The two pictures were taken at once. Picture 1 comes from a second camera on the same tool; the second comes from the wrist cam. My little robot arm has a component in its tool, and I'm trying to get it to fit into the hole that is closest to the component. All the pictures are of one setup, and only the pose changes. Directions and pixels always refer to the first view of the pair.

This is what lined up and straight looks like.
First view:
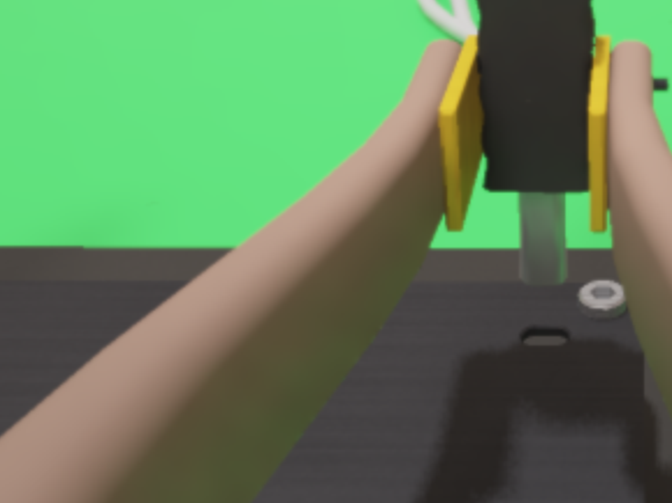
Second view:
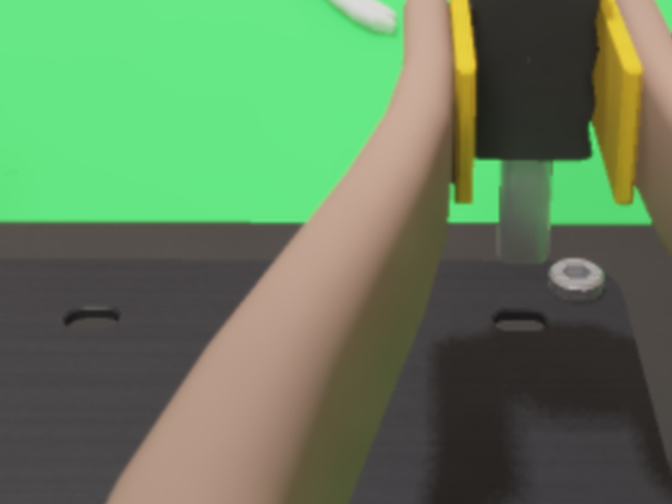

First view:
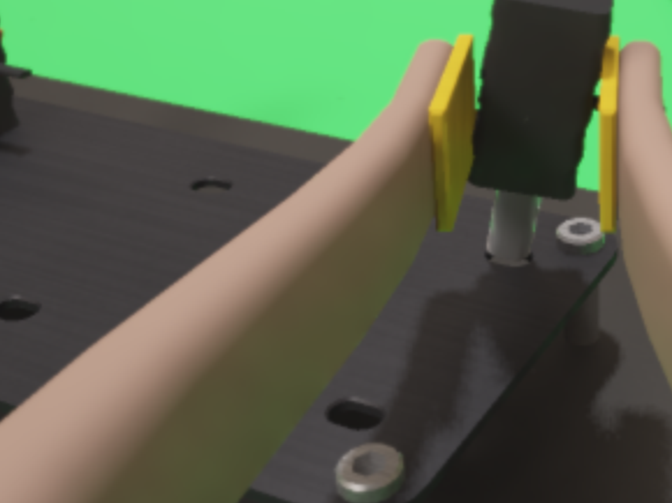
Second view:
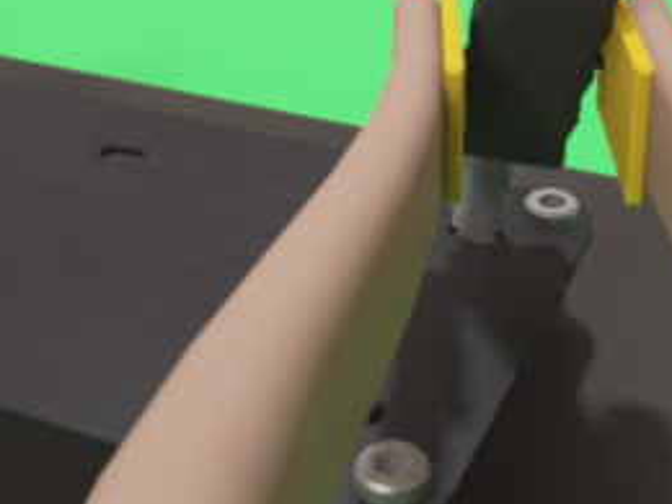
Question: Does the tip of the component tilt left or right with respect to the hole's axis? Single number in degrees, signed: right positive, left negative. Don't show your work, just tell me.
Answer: -9
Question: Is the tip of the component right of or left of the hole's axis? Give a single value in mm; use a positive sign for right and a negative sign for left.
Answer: 0
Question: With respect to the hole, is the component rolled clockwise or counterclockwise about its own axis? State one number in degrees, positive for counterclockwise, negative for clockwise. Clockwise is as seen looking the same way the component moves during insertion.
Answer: 23

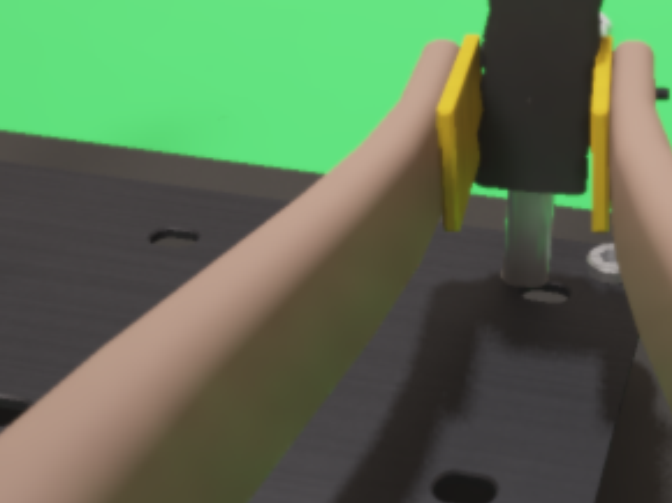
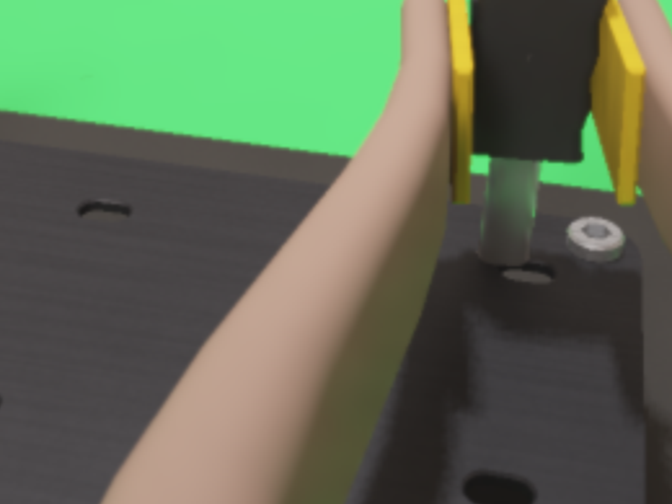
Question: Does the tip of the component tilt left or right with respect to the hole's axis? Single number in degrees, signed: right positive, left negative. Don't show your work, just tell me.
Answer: -2
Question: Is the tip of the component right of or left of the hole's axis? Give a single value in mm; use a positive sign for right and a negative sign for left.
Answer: -3
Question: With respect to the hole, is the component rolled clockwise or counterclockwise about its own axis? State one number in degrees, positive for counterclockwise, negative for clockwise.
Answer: 9

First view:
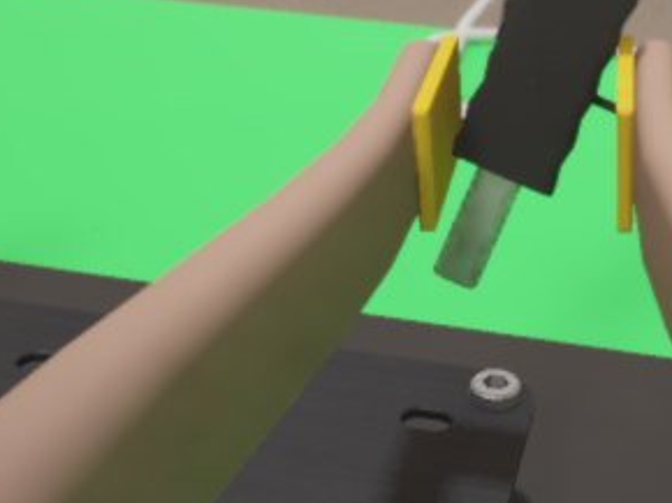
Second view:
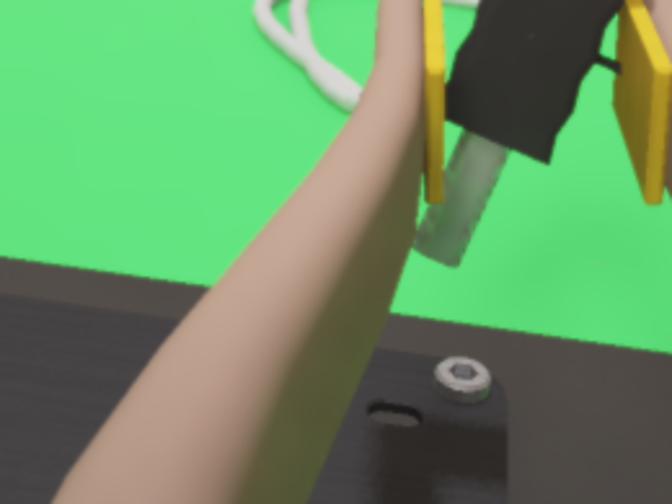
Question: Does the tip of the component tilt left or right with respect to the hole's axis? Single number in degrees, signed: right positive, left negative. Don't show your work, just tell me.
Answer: -19
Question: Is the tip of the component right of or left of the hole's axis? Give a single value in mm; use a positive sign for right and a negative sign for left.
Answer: 2
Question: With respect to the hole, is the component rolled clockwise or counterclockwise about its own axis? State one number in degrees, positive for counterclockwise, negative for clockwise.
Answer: 0

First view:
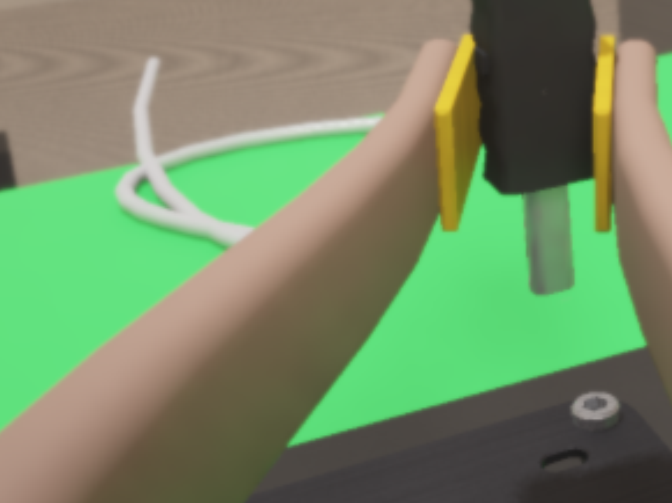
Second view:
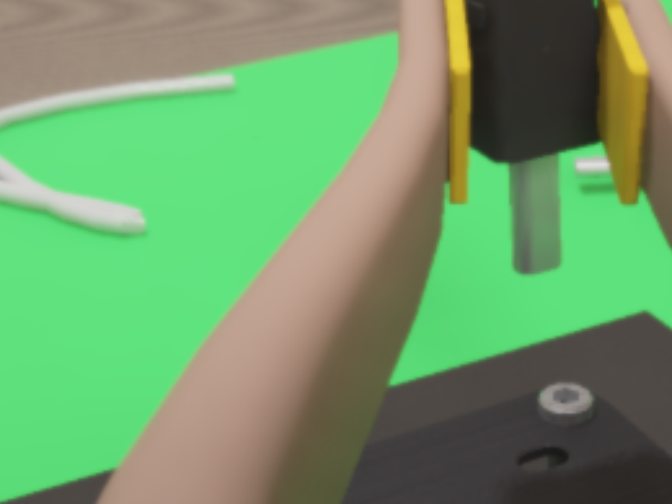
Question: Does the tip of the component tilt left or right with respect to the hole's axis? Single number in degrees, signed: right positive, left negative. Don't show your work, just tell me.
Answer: 0
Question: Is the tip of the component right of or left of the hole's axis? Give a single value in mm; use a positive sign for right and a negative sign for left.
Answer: 0
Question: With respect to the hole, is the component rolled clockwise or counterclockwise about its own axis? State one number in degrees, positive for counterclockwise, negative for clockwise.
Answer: 0

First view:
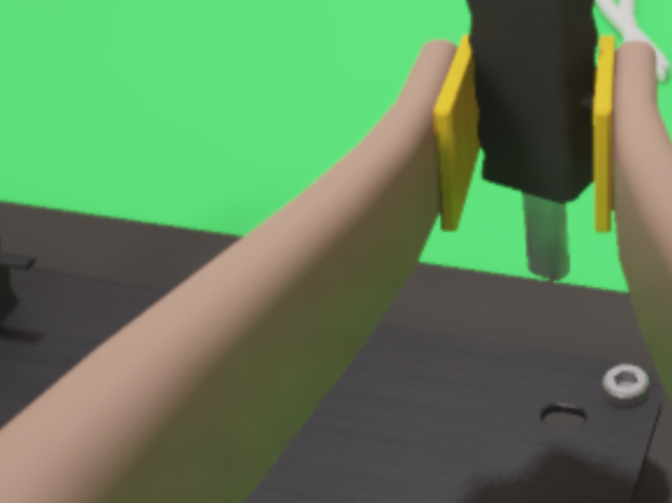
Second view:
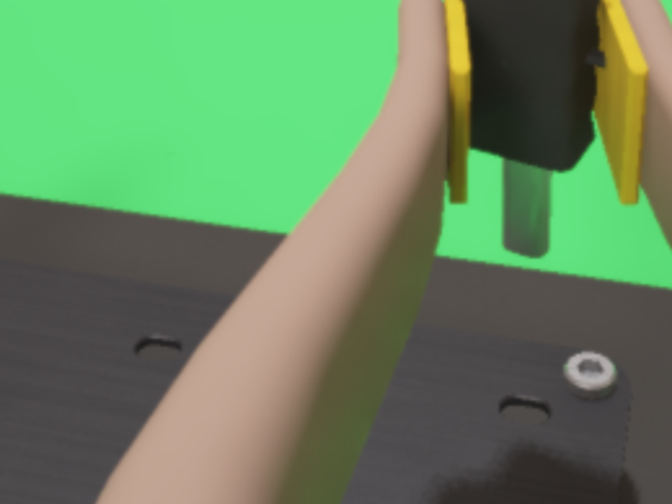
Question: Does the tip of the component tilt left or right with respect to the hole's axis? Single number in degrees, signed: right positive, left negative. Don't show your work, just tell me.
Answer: 0
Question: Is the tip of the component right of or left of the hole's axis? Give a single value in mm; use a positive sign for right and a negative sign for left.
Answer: -1
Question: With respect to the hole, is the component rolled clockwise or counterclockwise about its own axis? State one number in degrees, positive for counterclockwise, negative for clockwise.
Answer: -14
